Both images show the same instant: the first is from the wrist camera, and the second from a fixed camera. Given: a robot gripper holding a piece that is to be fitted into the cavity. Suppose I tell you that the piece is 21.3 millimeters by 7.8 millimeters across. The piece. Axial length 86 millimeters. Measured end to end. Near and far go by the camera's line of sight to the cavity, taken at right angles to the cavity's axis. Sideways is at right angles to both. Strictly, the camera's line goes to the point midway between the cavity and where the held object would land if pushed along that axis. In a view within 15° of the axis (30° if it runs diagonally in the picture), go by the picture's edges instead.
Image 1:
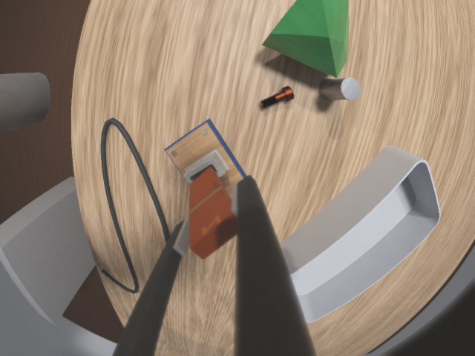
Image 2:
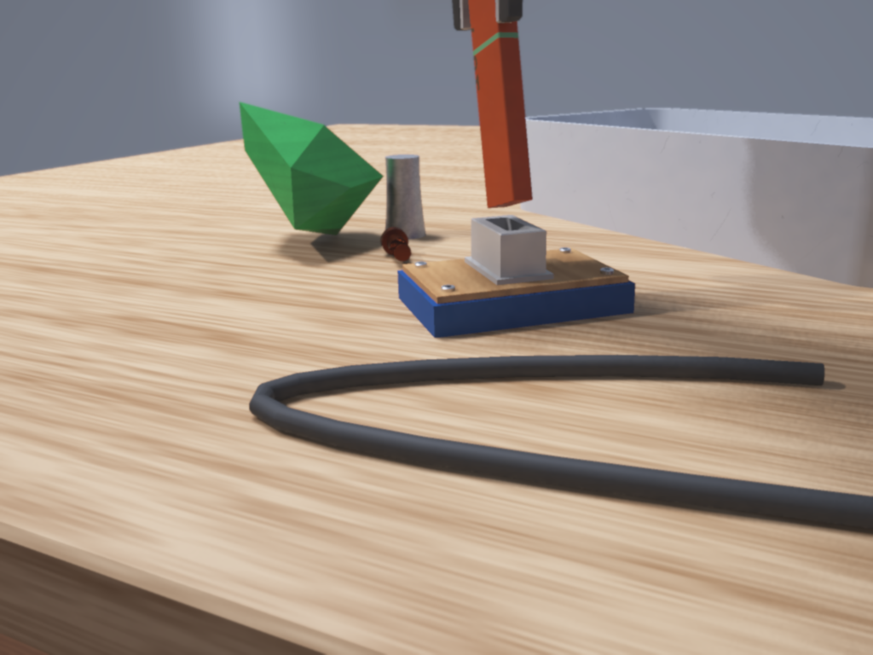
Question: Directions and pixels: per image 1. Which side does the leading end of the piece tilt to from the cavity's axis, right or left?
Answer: left
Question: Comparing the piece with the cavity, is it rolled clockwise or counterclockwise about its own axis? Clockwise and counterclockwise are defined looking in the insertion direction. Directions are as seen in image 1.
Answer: counterclockwise
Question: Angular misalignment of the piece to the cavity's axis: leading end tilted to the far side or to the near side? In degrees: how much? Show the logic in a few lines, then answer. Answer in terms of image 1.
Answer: Leading end at (203, 179)
50 mm back along its center line: (208, 202)
If it were straight, that would be at (187, 214)
The difference has a component of 18.3 px to the near side
At about 1.59 px/mm, that's 18.3 / 1.59 = 11.5 mm
Its rear end leans asin(11.5 / 50) = 13° that way, so its leading end points to the far side
Final answer: far side, 13°
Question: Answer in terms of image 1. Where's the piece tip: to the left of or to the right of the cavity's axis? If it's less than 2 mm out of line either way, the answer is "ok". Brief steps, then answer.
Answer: Leading end at (203, 179), cavity at (203, 175)
Gap along the axis ≈ 6.6 mm
Pushed straight in, it lands at (204, 176)
Its miss has a component of 1.3 px right
Scale that way ≈ 1.27 px/mm
Offset = 1.3 / 1.27 = 1.0 mm
Final answer: ok
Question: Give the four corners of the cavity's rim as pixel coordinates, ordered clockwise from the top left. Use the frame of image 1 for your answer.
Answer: (189, 177), (211, 163), (218, 172), (195, 186)
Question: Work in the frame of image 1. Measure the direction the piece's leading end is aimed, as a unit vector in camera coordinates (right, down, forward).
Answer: [-0.22, -0.23, 0.95]
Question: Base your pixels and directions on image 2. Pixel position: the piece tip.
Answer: (509, 204)
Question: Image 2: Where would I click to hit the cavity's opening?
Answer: (507, 223)
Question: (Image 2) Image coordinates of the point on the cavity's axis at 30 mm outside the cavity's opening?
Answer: (507, 135)
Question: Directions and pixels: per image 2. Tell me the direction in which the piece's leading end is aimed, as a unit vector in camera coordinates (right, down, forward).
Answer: [0.10, 0.99, 0.06]
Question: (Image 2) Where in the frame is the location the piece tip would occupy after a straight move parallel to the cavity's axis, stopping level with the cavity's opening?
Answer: (509, 223)
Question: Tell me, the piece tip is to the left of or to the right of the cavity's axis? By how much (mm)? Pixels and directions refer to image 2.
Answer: right, 0.7 mm
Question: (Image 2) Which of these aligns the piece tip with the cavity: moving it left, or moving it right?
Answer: left
